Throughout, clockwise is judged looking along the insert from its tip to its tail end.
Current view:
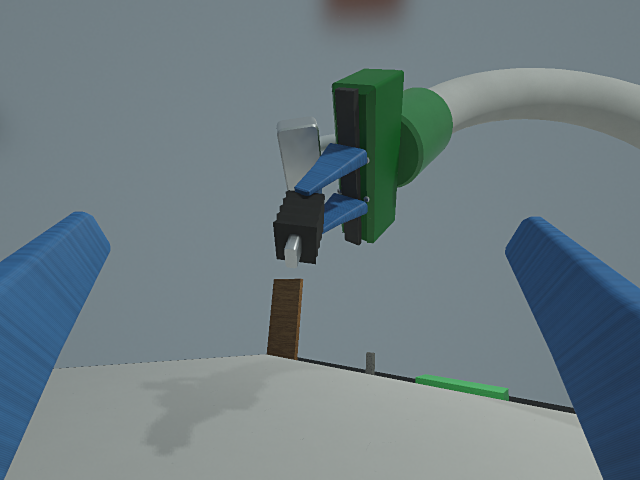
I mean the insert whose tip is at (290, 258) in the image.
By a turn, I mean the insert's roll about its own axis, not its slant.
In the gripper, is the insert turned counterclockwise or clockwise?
clockwise
